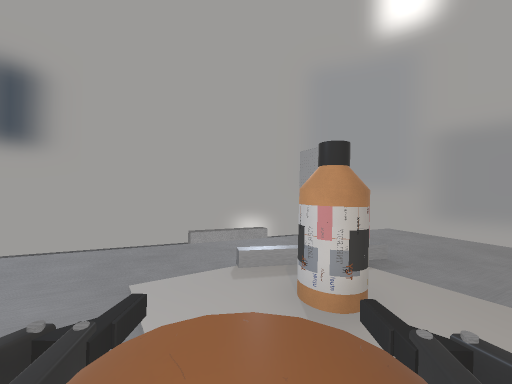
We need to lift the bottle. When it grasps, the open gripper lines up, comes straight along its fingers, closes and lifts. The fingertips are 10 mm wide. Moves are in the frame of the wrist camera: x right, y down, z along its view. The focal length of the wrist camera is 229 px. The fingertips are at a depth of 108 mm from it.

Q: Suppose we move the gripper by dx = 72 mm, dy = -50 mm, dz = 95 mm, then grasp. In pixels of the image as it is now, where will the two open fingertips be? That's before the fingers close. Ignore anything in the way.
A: (280, 194) and (393, 197)

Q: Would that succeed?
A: Yes.

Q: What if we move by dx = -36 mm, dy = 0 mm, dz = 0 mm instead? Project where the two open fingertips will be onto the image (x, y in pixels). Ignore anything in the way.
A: (71, 304) and (284, 309)

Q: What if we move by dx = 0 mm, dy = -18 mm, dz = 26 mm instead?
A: (168, 251) and (339, 255)

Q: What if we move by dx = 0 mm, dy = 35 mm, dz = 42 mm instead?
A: (177, 326) and (330, 330)

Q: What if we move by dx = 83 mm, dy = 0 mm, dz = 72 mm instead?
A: (296, 259) and (423, 262)
